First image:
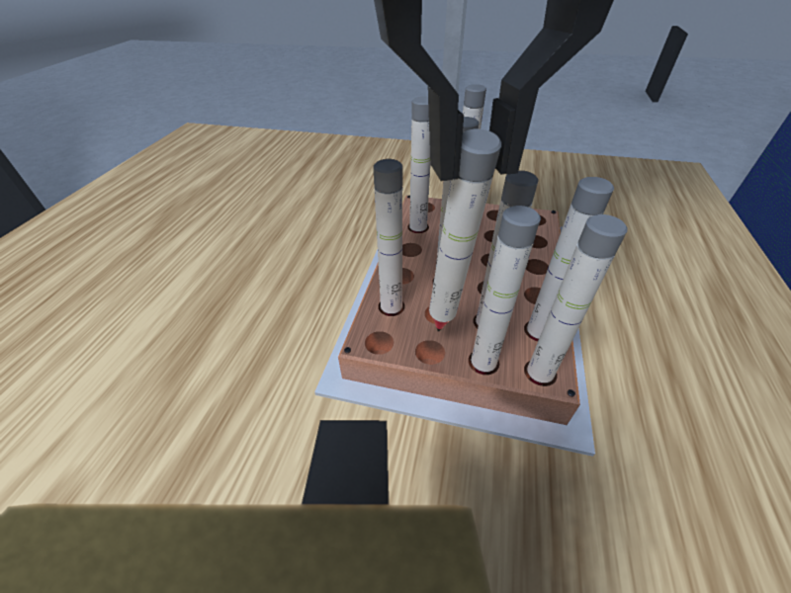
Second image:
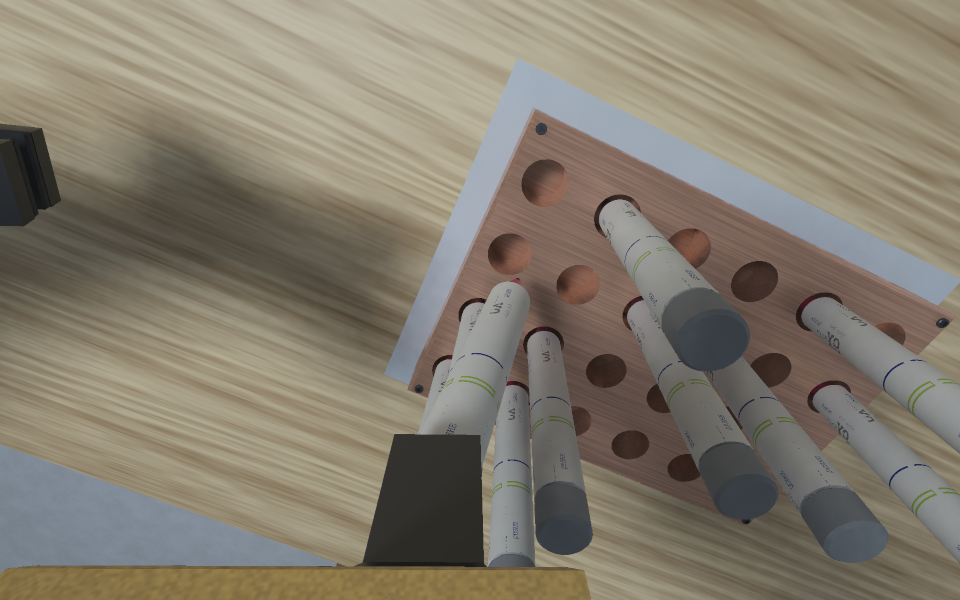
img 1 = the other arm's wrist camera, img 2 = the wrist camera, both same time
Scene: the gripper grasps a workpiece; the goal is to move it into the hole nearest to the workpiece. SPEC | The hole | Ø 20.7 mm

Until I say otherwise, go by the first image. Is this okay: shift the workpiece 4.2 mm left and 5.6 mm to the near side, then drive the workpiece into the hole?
Not yet. Swing the workpiece's tail end 3° left and 8° to the far side, pivoting on its leading end. Then make that move, and slide it straight in.
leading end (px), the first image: (438, 330)
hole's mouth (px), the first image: (430, 352)
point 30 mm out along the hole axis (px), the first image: (432, 323)
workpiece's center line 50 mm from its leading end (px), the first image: (448, 283)
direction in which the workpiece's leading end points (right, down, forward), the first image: [-0.01, 0.60, 0.80]
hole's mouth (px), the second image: (509, 254)
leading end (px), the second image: (517, 279)
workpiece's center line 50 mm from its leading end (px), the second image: (497, 332)
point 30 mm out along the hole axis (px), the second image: (508, 277)
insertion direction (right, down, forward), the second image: [0.07, -0.42, 0.91]
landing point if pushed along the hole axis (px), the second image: (517, 266)
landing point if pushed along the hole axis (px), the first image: (436, 346)
